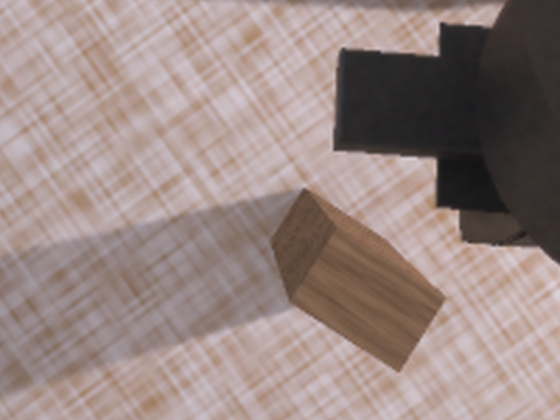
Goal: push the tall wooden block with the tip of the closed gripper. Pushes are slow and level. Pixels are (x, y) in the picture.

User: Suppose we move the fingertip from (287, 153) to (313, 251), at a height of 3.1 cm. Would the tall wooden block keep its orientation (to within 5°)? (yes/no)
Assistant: no
